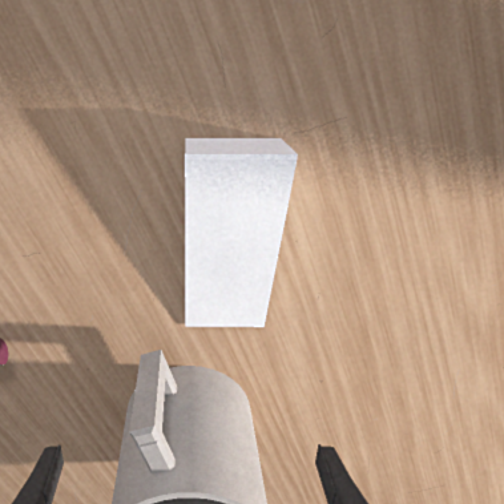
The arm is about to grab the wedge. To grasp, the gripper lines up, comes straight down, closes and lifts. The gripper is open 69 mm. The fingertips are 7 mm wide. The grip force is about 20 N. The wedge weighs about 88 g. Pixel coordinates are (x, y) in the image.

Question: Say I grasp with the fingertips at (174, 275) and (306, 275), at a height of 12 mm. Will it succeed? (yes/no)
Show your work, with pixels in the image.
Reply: Way in: clear.
The fingers overlap it by 4 mm from their tips.
Width at the pads: 45 mm
Once gripped, the pads press on it head-on.
Weight: about 88 g
Center of mass: (231, 221), 29 mm horizontally from the middle of where it's gripped
The pads can hold that.
Answer: yes
